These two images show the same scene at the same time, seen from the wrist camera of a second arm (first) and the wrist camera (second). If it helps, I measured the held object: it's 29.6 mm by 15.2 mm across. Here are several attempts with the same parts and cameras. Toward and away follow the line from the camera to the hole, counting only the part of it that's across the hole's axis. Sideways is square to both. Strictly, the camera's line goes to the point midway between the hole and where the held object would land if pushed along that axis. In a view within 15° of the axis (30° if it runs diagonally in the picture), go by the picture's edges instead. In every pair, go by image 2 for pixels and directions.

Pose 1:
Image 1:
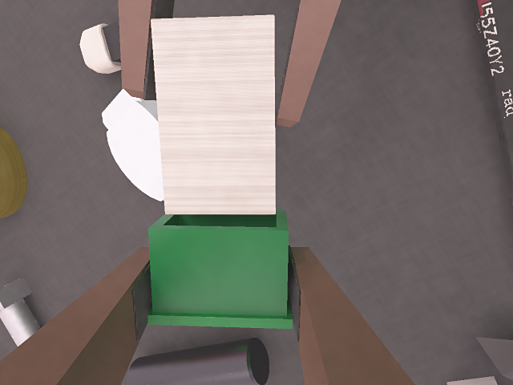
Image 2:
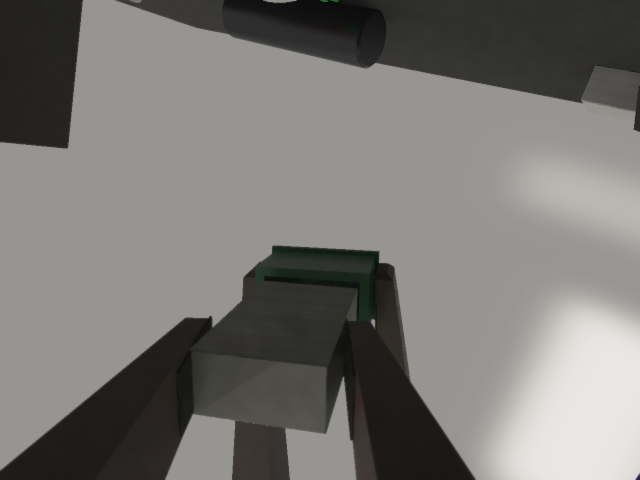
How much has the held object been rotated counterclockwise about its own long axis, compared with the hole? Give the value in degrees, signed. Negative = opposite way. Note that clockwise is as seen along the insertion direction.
0
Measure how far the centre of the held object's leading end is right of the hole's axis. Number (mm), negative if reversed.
0.2

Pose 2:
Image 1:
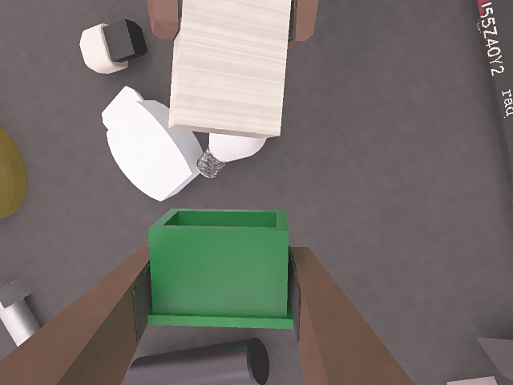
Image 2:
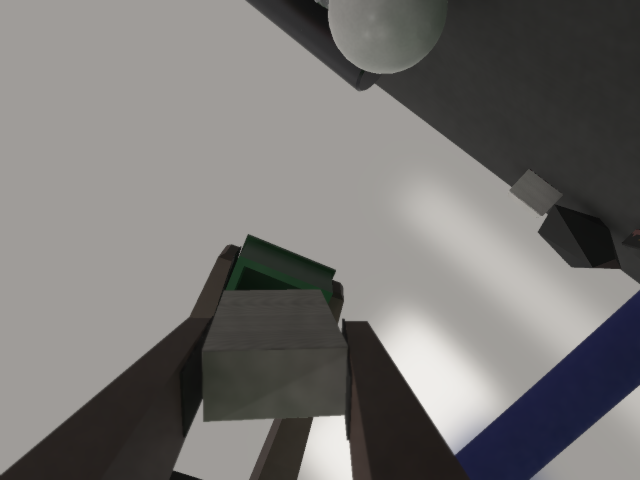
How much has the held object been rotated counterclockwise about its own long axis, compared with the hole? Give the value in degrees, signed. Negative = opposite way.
22
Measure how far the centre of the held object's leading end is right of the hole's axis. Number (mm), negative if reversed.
0.2

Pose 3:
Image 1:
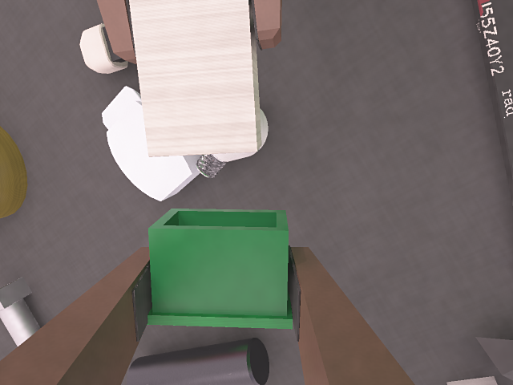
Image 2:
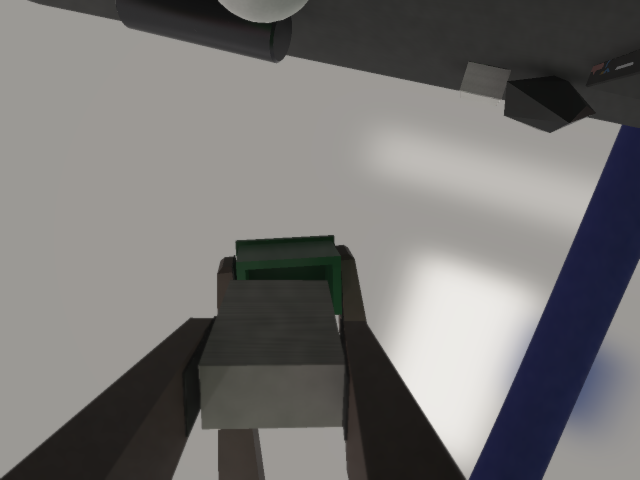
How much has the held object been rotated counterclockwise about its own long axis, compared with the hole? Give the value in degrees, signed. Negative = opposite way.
-3
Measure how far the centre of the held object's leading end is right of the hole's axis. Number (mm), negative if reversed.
-4.3

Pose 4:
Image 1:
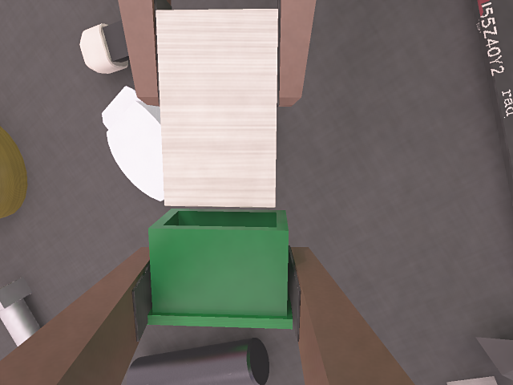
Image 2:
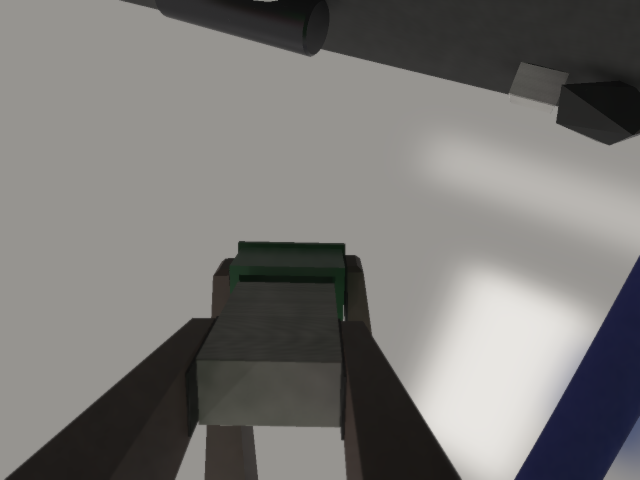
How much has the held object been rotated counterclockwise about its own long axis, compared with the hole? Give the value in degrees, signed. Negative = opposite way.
0
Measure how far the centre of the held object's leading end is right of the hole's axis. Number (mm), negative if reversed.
0.0

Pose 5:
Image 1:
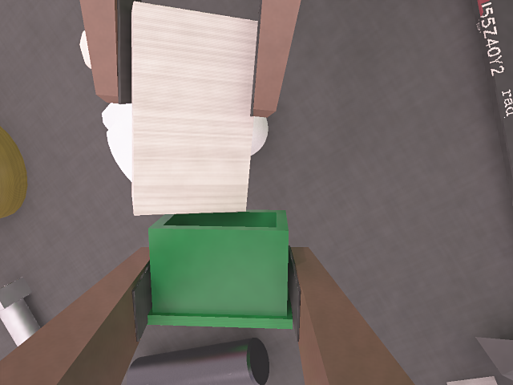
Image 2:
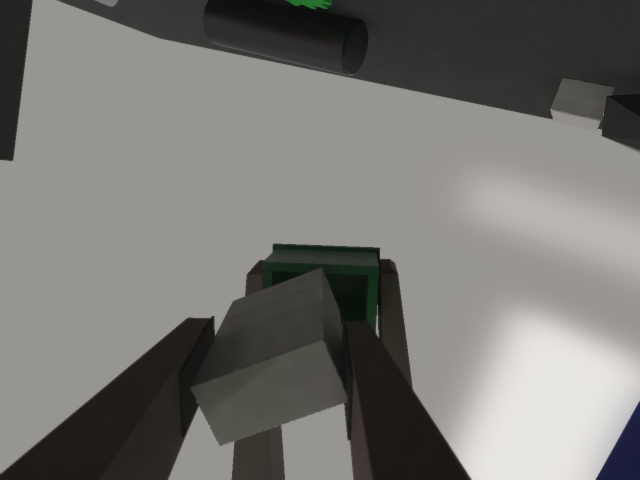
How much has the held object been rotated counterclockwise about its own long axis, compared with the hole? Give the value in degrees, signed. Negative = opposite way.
23
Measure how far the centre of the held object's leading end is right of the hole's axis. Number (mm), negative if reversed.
-8.5

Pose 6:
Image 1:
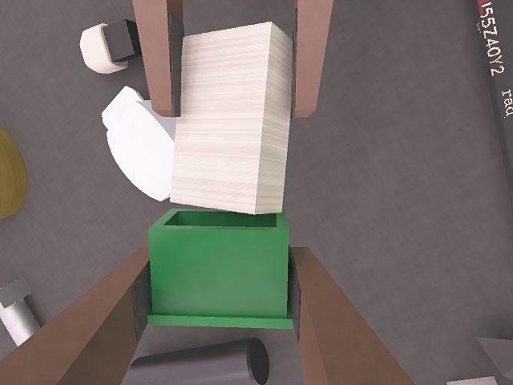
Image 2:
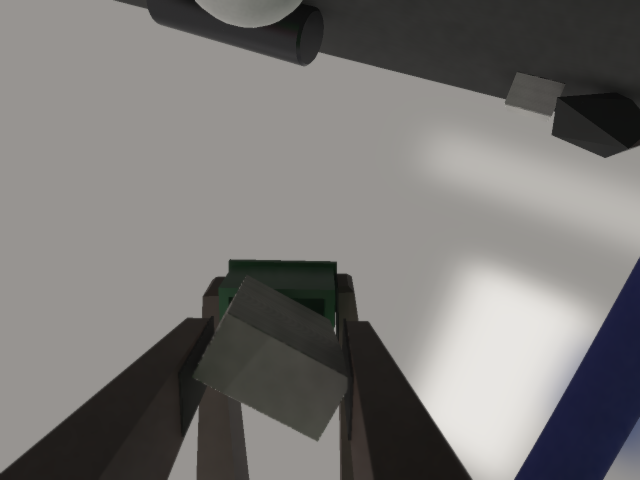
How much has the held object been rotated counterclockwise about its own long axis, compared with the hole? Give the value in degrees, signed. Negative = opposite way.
-29
